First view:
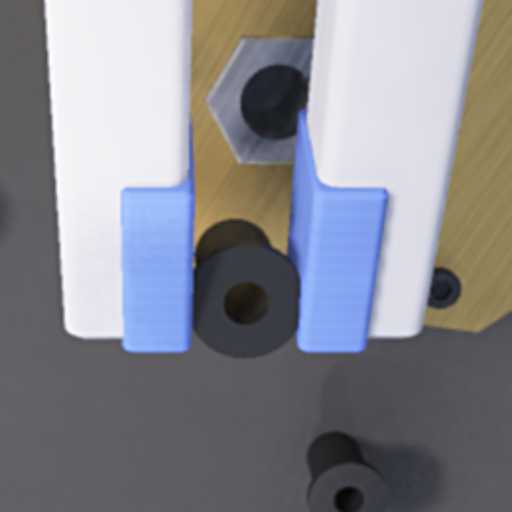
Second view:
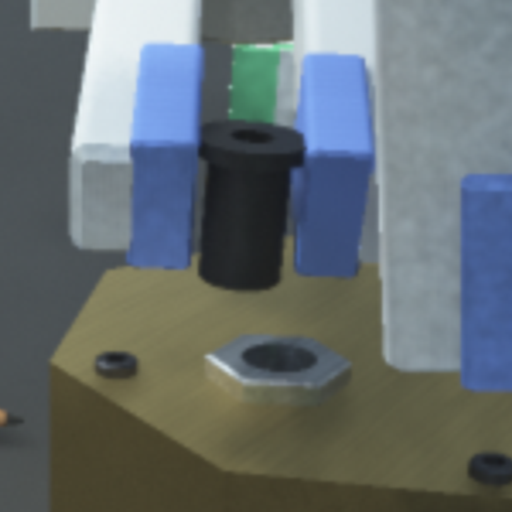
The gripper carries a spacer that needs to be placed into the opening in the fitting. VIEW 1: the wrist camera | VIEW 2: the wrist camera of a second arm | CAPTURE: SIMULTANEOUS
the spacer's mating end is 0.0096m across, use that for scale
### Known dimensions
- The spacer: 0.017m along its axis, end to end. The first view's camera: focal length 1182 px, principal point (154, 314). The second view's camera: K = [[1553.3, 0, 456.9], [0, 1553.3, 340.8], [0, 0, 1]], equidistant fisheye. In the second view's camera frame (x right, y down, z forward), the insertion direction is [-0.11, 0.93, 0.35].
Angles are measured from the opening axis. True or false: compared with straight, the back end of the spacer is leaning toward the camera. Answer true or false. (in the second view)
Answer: true
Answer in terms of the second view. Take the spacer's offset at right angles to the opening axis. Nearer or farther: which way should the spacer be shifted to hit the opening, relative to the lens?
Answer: Farther
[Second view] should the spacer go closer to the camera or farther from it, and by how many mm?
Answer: farther from the camera, 17 mm
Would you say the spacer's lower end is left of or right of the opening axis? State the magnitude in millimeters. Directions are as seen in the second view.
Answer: 5 mm left
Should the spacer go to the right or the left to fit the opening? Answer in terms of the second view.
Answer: It should go to the right.
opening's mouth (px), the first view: (277, 102)
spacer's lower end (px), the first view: (233, 256)
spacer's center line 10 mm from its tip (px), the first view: (240, 283)
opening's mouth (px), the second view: (279, 357)
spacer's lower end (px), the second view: (239, 275)
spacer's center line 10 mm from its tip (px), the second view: (247, 192)
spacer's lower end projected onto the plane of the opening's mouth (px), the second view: (231, 406)
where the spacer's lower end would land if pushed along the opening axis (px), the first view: (225, 224)
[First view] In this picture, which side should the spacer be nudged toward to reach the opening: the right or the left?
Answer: It should be nudged toward the right.
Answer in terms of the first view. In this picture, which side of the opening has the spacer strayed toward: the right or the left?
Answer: It has strayed toward the left.
